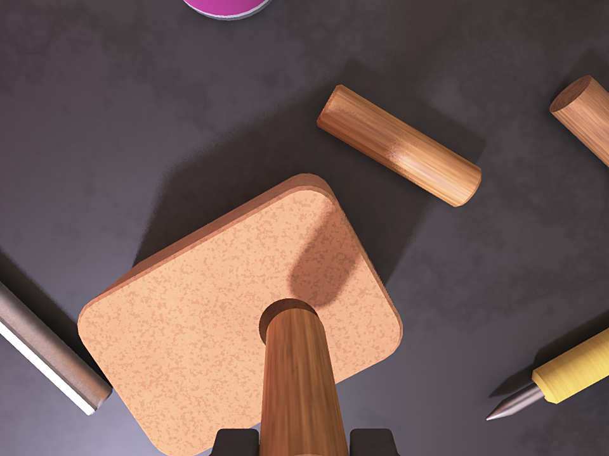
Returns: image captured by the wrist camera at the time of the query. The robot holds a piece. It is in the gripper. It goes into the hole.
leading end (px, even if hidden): x=295, y=333
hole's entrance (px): x=289, y=327
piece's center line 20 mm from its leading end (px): x=298, y=375
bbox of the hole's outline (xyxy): [258, 298, 320, 356]
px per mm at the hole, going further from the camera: 3.4
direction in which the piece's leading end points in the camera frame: [-0.05, -0.24, 0.97]
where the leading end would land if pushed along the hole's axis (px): x=296, y=318
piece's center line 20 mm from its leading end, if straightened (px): x=294, y=371
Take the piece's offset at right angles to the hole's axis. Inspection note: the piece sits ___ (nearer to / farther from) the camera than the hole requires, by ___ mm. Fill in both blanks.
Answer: Nearer to, 3.0 mm
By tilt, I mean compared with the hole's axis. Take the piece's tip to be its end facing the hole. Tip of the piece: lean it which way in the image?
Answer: Right
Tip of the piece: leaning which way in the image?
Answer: Left
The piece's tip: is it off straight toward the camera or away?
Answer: Toward, by 3°.
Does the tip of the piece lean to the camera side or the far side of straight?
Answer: It leans to the camera side, by 3°.
